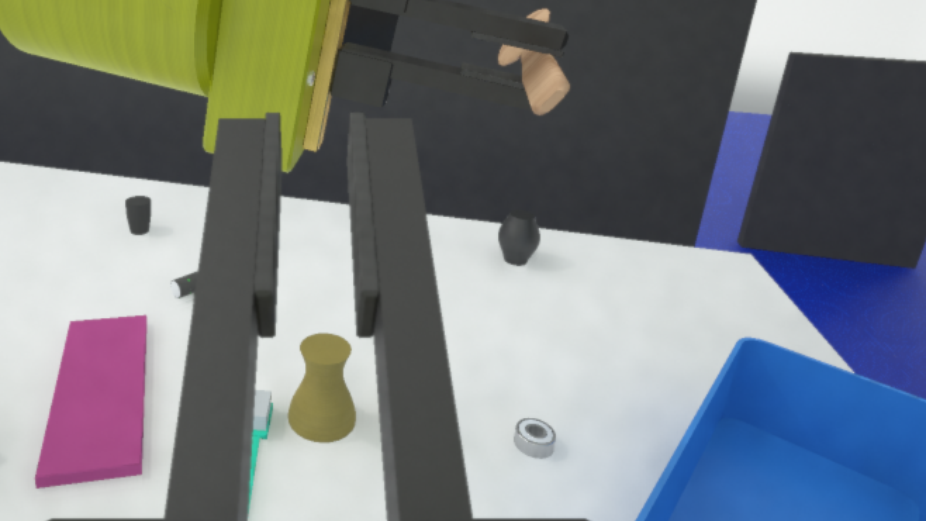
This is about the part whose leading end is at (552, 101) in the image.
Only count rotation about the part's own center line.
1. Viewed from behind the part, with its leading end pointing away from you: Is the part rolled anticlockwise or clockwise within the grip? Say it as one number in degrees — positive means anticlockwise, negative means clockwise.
27.3
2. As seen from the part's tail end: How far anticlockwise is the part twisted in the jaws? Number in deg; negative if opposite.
27.3
